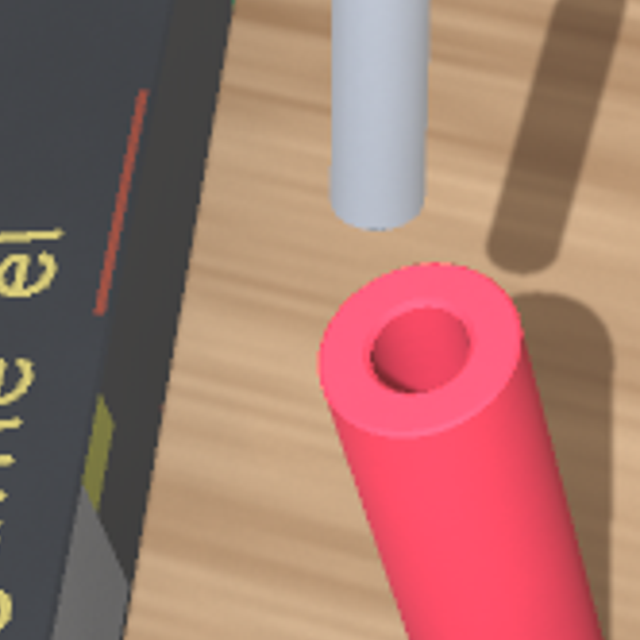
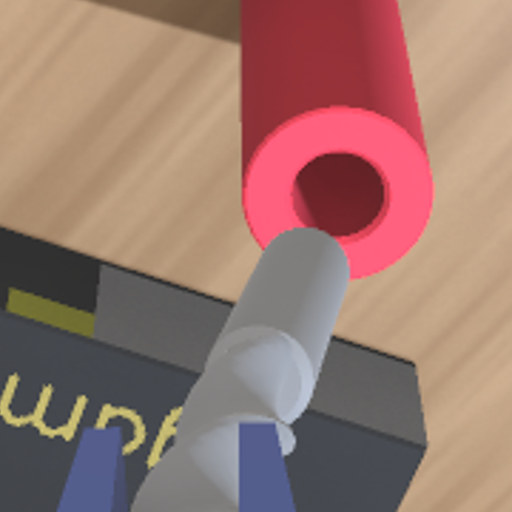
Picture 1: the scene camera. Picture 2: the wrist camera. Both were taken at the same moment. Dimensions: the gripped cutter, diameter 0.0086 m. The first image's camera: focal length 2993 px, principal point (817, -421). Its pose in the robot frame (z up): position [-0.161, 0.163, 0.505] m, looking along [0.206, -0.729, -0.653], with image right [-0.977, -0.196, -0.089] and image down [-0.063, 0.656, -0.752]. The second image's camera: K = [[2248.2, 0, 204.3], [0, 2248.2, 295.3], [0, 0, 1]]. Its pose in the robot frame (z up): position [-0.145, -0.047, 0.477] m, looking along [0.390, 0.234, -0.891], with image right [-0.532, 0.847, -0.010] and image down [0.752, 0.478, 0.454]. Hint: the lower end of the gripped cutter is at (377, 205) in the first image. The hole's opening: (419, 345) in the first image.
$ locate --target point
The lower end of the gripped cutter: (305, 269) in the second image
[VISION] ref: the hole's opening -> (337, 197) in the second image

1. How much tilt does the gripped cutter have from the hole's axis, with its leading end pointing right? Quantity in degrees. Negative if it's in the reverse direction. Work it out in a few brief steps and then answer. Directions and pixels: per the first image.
Leading end at (377, 205)
20 mm back along its center line: (380, 31)
If it were straight, that would be at (335, 64)
The difference has a component of 53.6 px right
At about 11.63 px/mm, that's 53.6 / 11.63 = 4.6 mm
Its rear end leans asin(4.6 / 20) = 13° that way, so its leading end points left
So: -13
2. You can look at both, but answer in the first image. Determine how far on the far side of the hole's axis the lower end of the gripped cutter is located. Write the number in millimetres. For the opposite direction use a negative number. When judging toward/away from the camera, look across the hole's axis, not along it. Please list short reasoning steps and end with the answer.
The first image: leading end at (377, 205), hole at (419, 345)
The second image: leading end at (305, 269), hole at (337, 197)
Let g be the gap along the axis, d the offset away from the first image's camera, and s the offset to the right in the first image
s ≈ 0.1 mm
In the first image it looks 13.1 mm out along the axis: 0.6 g + 0.8 d = 13.1
In the second image it looks -3.8 mm across the axis (right is positive): -0.99 d + 0.14 s = -3.8
Solving: g = 16.7 mm, d = 3.9 mm
So: +3.9
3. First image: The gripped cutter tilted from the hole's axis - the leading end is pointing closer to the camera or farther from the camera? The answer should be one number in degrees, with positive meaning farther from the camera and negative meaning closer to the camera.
-8
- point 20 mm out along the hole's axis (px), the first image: (379, 215)
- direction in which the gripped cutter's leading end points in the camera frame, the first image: [-0.09, 0.87, 0.49]
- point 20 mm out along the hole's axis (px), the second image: (346, 286)
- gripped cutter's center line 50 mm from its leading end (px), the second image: (241, 420)
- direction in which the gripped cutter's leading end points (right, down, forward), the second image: [0.14, -0.23, 0.96]
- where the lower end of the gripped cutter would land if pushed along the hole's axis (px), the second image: (300, 195)
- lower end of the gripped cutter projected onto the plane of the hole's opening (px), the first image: (410, 314)
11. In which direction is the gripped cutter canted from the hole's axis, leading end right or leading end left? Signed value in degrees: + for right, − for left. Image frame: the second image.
+6
